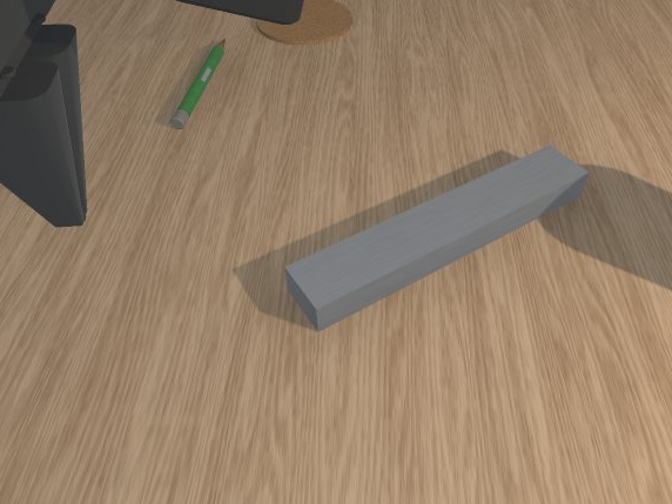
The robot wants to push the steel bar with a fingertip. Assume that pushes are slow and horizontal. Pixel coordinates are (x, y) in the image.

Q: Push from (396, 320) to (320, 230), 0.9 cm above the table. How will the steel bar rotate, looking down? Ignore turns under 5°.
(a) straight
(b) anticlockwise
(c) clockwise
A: c
